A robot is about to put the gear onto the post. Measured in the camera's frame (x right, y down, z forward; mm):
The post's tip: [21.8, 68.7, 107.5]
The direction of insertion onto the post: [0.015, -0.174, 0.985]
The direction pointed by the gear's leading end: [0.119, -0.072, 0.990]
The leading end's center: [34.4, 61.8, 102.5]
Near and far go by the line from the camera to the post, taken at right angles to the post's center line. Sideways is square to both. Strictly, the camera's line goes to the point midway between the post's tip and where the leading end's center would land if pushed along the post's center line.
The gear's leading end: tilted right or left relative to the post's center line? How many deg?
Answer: 3.9° right

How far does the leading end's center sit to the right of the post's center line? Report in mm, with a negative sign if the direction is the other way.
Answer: 14.4

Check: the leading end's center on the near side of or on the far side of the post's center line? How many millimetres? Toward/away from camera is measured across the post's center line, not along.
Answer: 3.3 mm to the near side

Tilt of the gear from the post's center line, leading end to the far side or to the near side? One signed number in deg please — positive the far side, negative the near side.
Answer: 7.4
